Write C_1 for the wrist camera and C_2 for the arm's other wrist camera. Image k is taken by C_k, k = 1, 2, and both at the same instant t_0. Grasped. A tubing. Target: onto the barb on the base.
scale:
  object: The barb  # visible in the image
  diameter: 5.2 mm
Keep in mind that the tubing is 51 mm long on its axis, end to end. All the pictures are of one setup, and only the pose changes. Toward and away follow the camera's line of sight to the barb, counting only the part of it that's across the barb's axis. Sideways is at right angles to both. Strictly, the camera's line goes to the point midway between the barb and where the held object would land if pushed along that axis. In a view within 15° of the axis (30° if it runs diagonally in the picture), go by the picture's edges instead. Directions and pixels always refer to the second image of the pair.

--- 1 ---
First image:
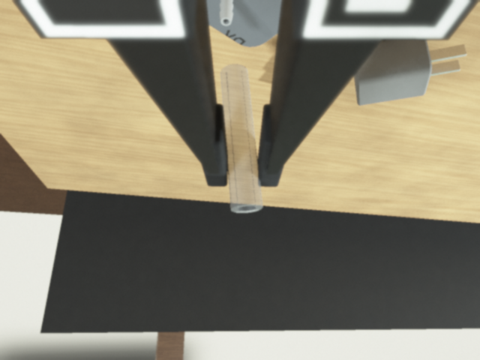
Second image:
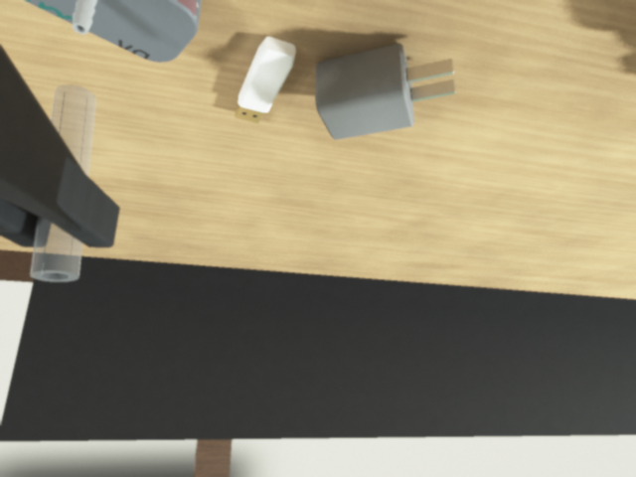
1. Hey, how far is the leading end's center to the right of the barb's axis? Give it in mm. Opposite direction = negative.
3
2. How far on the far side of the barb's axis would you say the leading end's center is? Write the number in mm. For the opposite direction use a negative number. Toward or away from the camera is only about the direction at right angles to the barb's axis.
-2
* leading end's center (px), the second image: (75, 95)

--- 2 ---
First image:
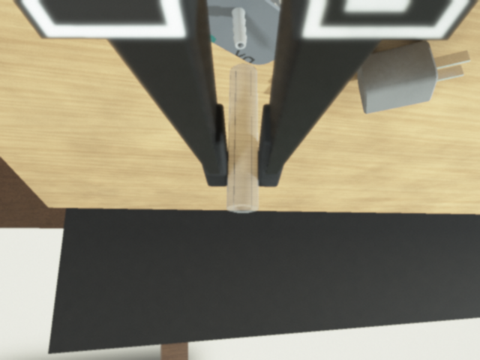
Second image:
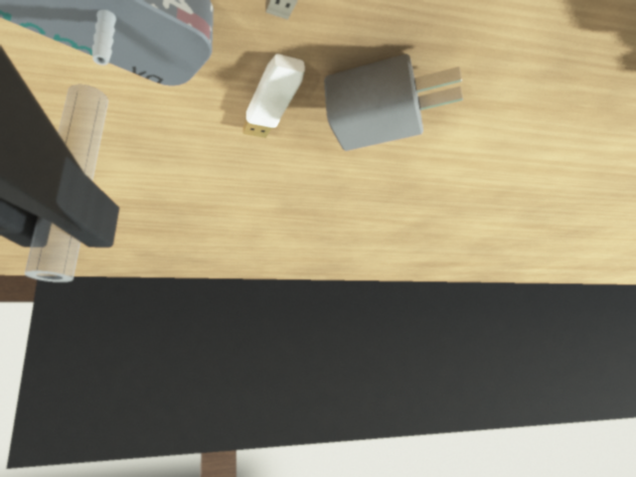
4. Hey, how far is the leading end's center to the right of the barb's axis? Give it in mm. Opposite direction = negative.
-2
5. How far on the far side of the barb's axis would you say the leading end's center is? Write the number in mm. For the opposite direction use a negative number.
-3
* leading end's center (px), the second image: (88, 95)

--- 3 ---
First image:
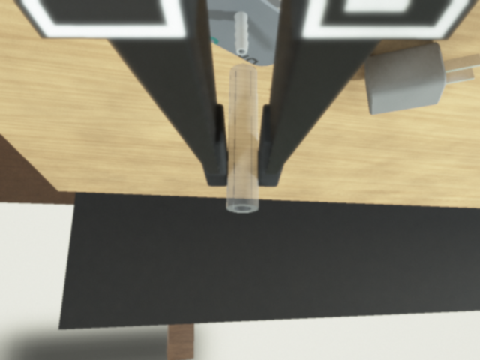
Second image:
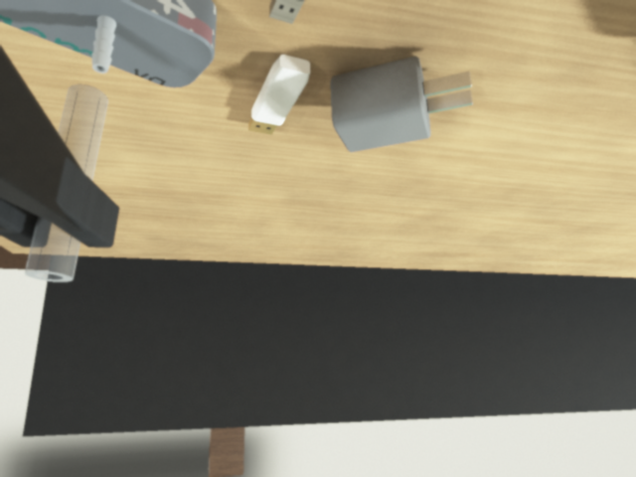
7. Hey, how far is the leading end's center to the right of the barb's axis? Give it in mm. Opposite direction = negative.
-2
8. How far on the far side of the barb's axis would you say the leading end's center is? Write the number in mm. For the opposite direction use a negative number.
-4
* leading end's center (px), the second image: (88, 95)

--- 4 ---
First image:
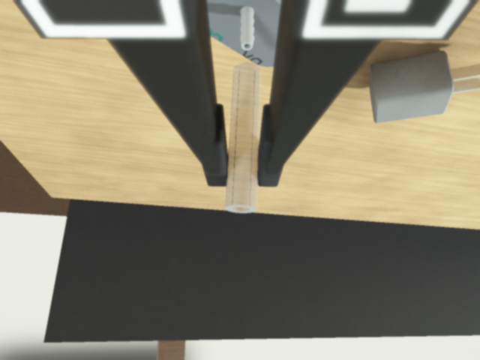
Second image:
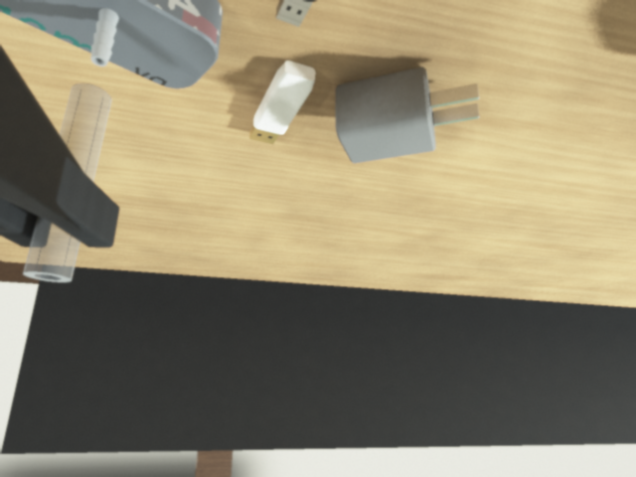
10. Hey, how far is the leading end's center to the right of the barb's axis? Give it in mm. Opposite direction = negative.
0
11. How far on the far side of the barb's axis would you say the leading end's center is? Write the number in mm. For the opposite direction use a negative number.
0
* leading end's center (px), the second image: (92, 94)

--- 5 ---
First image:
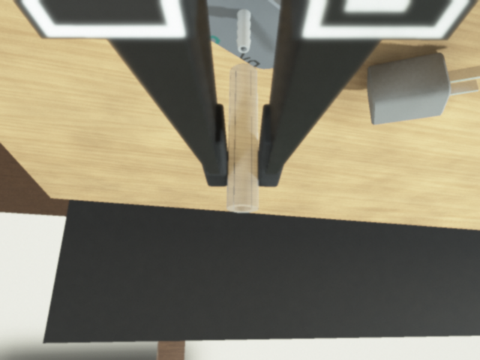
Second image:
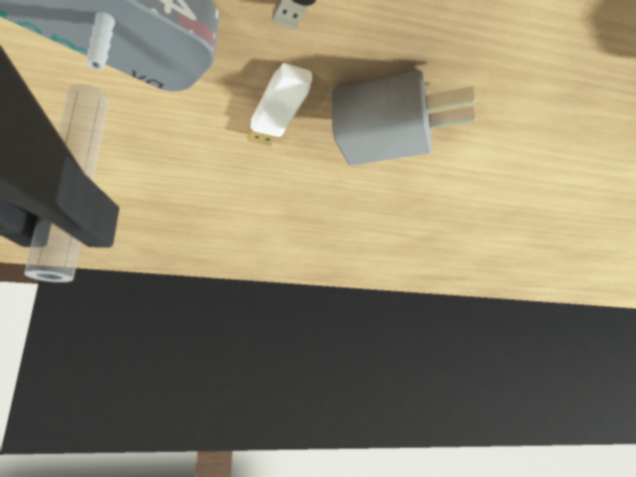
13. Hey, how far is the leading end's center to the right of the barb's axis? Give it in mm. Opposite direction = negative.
0
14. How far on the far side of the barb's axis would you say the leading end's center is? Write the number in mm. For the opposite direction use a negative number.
0
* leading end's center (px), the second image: (88, 95)
